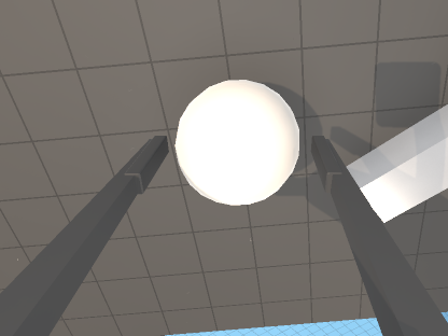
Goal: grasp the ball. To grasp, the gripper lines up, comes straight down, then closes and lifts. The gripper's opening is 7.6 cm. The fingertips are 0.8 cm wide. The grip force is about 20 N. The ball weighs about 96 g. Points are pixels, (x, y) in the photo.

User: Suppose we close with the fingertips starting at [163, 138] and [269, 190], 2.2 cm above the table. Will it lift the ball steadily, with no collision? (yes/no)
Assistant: no
